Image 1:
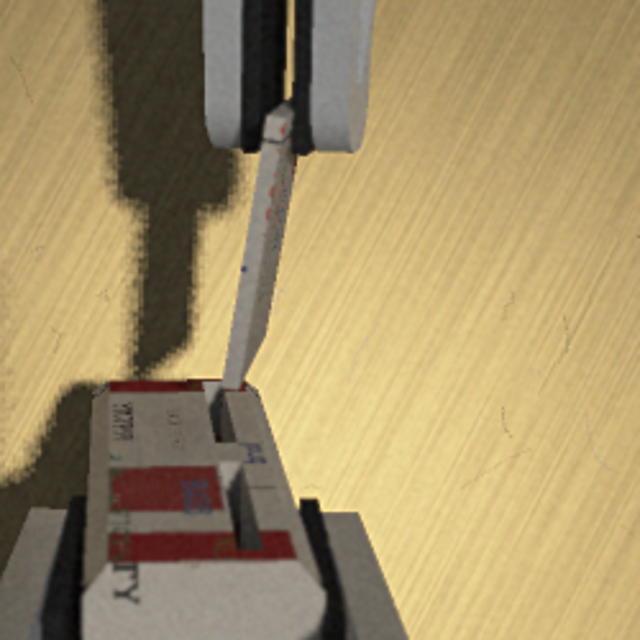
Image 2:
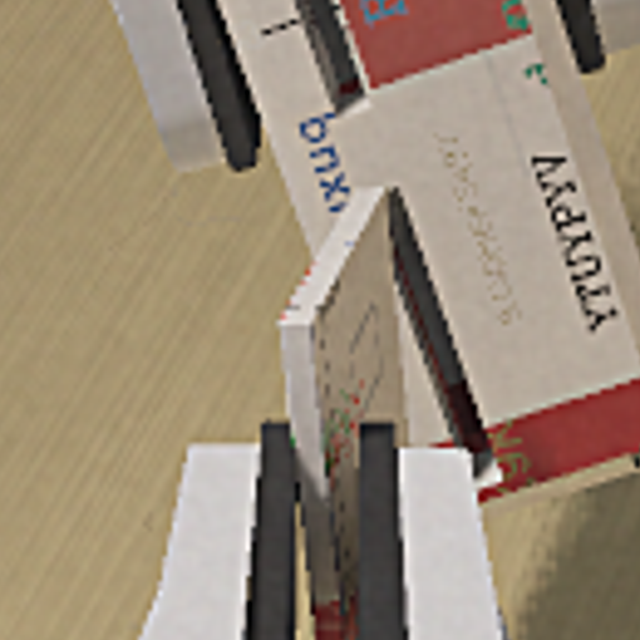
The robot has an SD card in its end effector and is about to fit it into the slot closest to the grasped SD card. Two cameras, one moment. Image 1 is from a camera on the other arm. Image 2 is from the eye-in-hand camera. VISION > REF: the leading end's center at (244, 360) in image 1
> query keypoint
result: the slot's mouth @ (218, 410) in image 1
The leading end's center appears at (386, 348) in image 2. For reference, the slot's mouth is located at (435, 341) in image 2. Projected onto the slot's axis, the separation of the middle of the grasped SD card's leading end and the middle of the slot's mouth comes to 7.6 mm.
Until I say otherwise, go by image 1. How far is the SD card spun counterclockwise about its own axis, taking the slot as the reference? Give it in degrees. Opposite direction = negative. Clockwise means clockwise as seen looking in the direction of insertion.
-14

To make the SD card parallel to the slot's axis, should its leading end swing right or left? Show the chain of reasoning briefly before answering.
Leading end at (244, 360)
30 mm back along its center line: (286, 122)
If it were straight, that would be at (250, 118)
The difference has a component of 36.0 px right
At about 8.47 px/mm, that's 36.0 / 8.47 = 4.3 mm
Its tail end leans asin(4.3 / 30) = 8° that way, so its leading end points left
Answer: right

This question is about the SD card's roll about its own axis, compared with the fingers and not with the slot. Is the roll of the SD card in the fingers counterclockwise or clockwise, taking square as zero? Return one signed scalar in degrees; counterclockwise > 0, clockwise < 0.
7

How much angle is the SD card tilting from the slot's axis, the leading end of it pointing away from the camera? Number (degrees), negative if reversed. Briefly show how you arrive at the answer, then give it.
If it were straight, the SD card would be seen about 73° from end-on
It's seen about 72° from end-on
Its tail end leans 73 - 72 = 1° closer to the camera, so its leading end points farther from the camera
Answer: 1

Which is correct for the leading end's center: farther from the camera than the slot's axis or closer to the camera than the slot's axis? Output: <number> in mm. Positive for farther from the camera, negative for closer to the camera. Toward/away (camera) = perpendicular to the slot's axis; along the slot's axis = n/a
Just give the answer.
-2.7

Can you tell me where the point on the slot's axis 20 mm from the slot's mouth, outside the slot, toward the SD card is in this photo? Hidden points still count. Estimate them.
(221, 258)

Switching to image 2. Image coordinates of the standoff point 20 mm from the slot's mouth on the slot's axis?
(442, 428)

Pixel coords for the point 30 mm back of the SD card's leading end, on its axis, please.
(320, 496)

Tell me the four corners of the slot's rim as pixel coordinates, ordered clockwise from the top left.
(364, 198), (398, 186), (503, 480), (470, 491)

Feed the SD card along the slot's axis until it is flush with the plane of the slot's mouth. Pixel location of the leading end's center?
(385, 318)

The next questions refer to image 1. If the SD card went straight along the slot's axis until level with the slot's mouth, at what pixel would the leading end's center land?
(243, 417)
